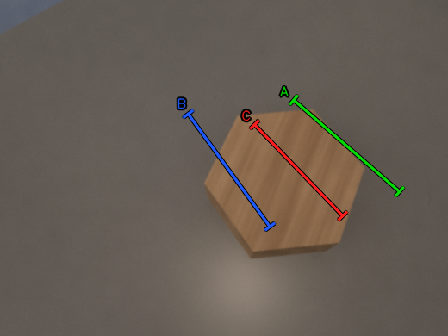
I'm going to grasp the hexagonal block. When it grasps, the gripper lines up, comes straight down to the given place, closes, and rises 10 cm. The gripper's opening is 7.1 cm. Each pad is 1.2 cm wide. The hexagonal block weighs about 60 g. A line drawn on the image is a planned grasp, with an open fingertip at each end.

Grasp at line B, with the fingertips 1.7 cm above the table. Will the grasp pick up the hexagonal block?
No
